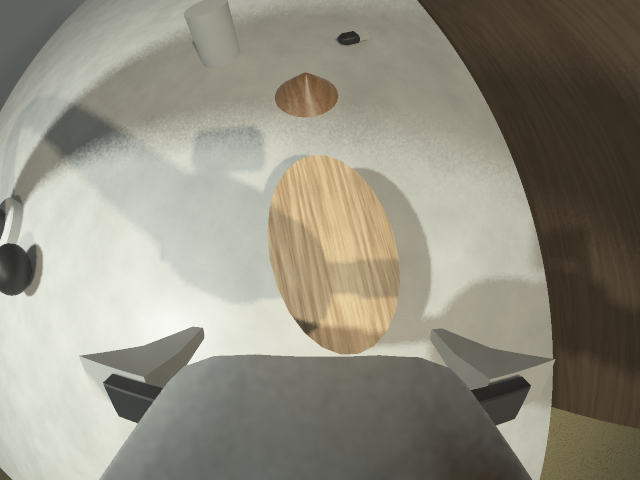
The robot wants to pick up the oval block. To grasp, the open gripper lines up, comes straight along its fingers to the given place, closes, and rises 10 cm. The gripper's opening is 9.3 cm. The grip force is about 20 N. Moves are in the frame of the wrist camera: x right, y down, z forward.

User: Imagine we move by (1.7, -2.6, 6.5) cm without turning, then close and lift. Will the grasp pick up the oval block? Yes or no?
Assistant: Yes

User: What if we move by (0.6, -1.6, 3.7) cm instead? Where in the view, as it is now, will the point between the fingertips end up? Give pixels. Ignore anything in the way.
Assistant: (328, 283)

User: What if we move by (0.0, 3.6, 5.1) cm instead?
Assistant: (318, 363)

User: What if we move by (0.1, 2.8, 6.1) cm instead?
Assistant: (320, 344)

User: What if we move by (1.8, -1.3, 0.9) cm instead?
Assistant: (360, 301)

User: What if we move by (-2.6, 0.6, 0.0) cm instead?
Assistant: (251, 349)

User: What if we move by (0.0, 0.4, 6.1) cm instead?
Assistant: (318, 309)

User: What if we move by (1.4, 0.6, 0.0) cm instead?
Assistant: (353, 351)

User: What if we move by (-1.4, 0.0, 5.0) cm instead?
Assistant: (293, 307)
